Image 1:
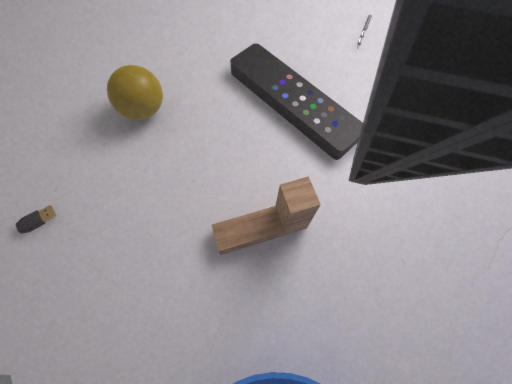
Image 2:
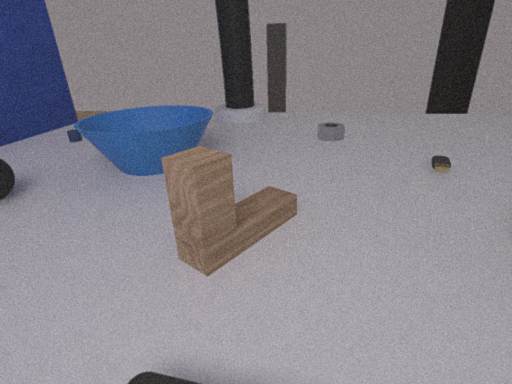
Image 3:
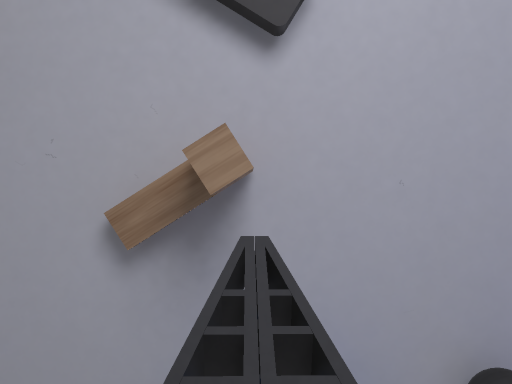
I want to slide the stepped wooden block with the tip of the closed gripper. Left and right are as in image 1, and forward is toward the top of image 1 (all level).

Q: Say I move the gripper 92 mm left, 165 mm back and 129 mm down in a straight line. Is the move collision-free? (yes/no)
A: no
